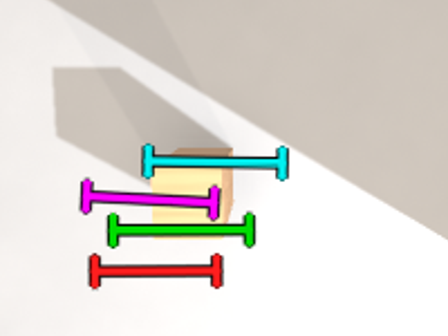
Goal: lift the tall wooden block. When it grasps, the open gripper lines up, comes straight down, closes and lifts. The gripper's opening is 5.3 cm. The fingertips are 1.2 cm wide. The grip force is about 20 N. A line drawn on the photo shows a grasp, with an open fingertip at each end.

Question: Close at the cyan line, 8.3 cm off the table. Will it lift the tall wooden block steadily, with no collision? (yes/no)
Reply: yes
